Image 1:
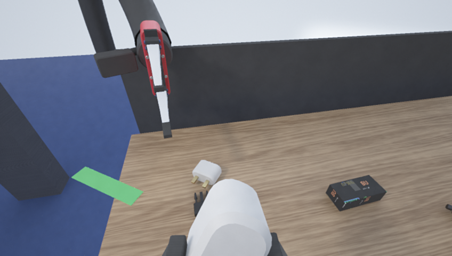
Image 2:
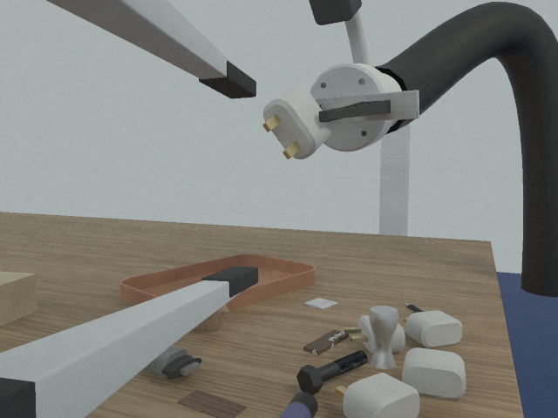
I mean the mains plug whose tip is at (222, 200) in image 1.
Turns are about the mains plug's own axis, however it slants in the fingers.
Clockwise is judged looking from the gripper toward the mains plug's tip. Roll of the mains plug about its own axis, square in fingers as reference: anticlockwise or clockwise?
Clockwise
